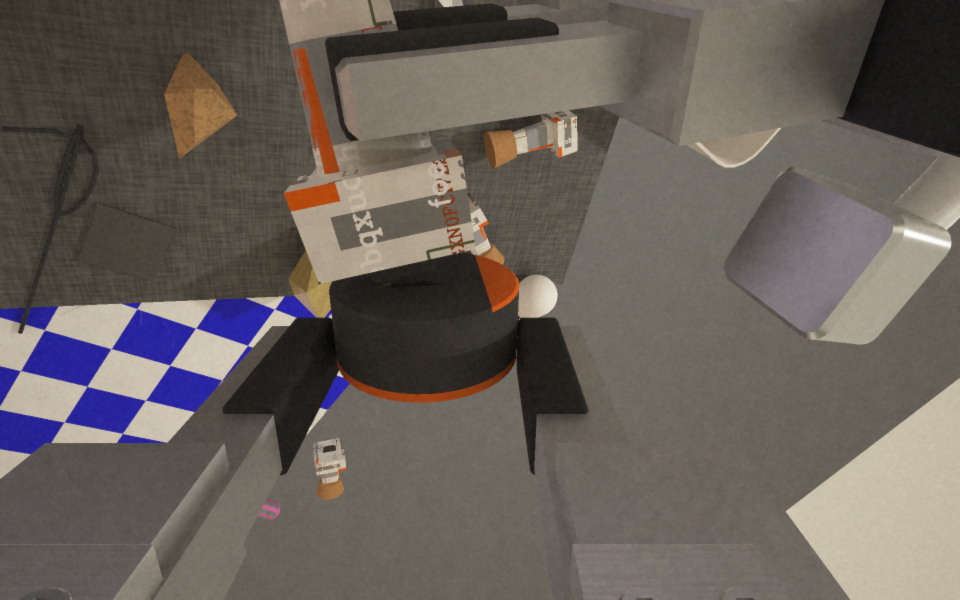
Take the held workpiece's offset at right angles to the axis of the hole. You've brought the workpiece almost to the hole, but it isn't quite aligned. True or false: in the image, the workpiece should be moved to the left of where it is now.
False

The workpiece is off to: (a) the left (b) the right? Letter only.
a

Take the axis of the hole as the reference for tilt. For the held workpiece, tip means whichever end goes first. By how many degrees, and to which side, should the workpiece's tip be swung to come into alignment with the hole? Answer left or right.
11 degrees, left

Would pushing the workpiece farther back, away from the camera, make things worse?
No

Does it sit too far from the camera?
No.

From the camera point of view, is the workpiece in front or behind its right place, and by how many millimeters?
In front, 3.2 mm
